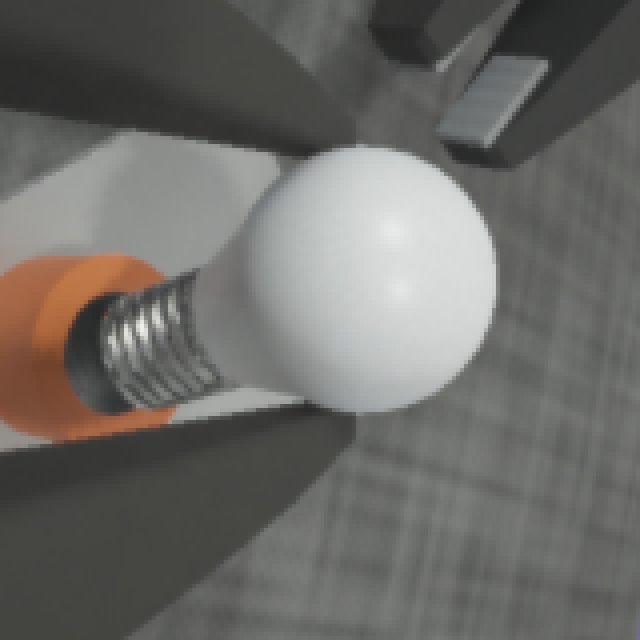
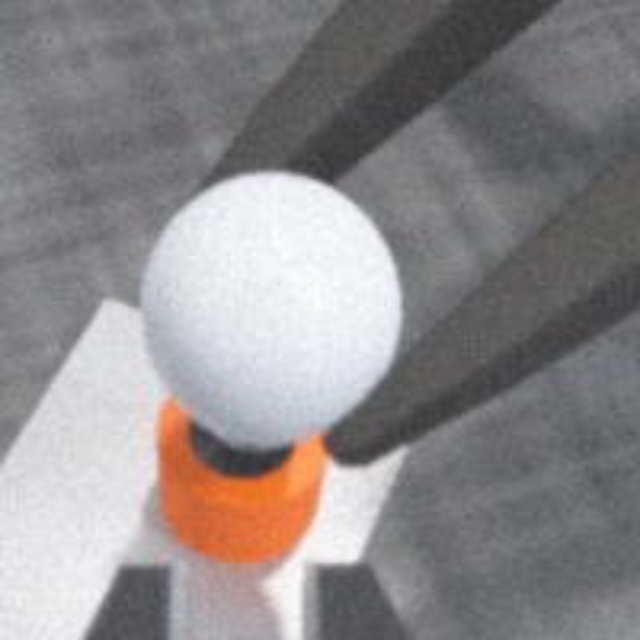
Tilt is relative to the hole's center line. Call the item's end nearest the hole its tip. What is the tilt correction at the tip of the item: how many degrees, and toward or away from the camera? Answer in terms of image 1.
10.6° away from the camera
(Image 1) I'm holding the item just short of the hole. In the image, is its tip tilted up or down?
Down
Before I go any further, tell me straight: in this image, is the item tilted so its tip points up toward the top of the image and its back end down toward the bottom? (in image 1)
No
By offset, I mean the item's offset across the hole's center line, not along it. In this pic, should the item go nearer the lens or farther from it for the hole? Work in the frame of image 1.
Farther
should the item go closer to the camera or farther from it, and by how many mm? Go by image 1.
farther from the camera, 1.2 mm
